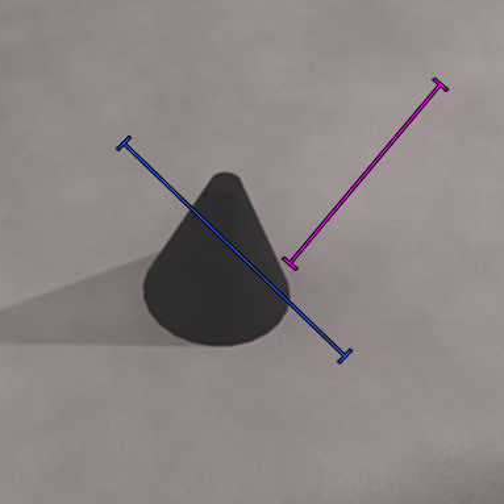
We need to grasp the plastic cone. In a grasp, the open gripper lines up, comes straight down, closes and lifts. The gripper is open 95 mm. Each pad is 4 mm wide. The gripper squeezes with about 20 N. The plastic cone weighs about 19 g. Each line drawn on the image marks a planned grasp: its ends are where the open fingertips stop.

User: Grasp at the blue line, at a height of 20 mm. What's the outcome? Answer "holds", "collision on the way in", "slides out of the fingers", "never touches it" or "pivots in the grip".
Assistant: holds
